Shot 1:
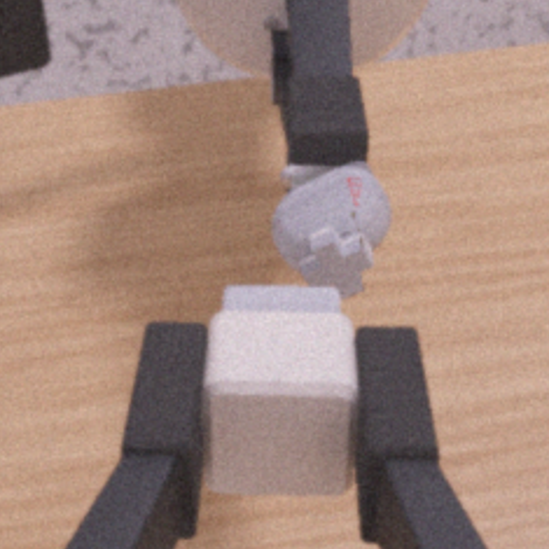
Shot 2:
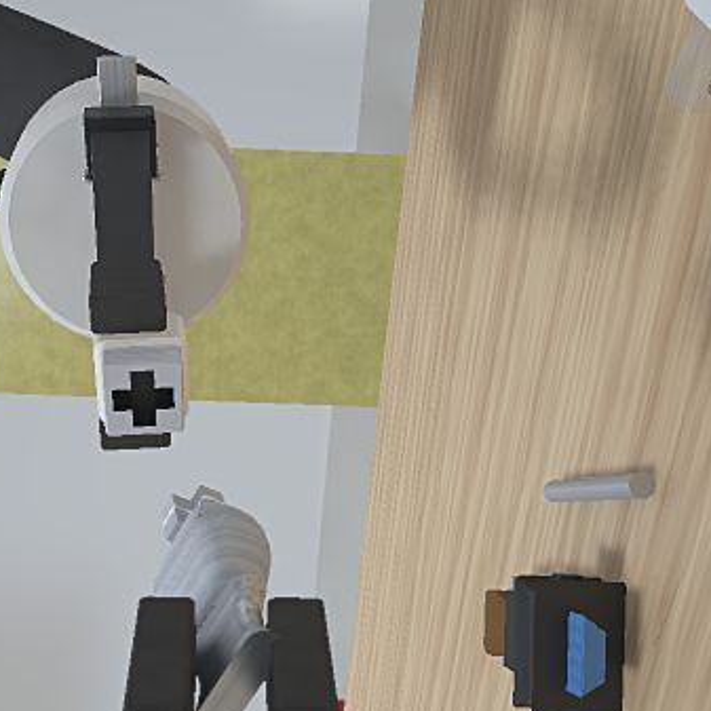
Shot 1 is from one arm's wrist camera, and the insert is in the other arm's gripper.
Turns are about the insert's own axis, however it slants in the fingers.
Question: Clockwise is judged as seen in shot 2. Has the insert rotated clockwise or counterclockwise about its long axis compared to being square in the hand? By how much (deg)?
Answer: Clockwise, 29°
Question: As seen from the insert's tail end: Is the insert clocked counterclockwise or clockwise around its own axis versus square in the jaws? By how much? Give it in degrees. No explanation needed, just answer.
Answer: Clockwise, 29°
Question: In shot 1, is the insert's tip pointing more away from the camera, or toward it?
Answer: Toward
